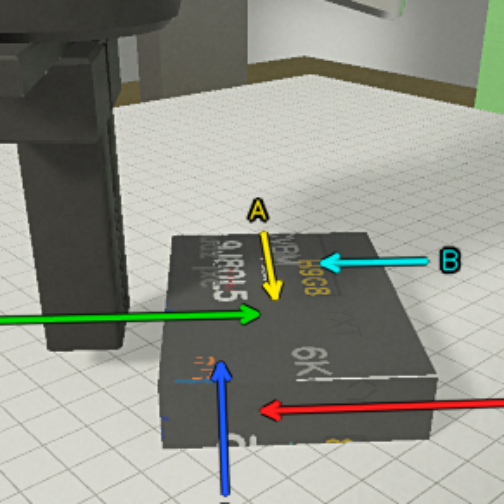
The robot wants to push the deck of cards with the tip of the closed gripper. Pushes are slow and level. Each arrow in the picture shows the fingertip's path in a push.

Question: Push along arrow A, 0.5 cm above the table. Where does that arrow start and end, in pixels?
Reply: From (263, 233) to (275, 297)

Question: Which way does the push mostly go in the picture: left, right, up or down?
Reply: down

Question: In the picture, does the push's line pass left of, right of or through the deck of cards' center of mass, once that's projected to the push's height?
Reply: Through it

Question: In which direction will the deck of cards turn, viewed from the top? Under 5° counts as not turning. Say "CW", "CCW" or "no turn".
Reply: no turn
